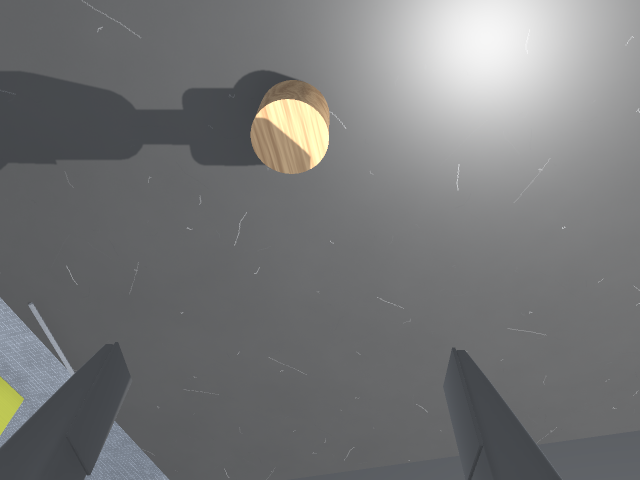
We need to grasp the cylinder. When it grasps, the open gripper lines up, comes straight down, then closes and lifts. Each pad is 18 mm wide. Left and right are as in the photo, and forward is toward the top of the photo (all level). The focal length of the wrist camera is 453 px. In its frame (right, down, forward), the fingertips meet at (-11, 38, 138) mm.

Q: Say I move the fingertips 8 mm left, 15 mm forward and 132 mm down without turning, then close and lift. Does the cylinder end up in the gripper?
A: Yes

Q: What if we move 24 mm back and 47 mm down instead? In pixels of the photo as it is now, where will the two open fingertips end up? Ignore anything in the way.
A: (181, 313) and (414, 316)

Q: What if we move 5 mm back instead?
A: (130, 373) and (444, 379)

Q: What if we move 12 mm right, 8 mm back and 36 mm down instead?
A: (198, 302) and (456, 306)

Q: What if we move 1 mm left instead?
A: (121, 361) and (442, 367)
